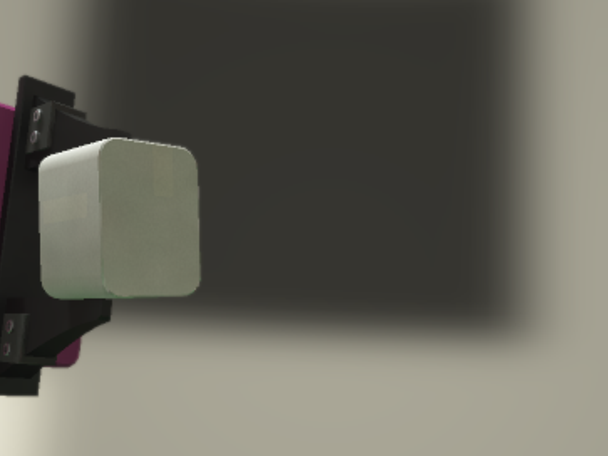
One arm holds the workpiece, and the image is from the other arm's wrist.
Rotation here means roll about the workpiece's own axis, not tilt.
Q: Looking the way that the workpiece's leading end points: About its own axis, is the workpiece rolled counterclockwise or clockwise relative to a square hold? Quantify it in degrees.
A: clockwise, 9°
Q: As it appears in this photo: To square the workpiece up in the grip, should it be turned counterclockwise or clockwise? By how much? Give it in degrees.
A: clockwise, 9°
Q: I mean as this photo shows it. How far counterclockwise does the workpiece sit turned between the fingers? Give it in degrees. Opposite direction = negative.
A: 9
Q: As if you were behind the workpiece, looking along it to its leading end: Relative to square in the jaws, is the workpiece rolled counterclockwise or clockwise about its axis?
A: clockwise
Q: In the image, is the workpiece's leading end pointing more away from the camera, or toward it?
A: toward
